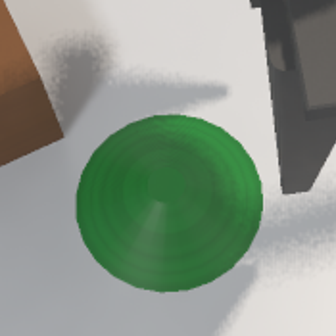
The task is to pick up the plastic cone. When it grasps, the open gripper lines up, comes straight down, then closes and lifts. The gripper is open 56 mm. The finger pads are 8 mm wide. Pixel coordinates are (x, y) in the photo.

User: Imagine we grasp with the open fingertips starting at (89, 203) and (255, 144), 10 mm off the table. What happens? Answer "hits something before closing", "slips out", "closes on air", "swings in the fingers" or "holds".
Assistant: slips out
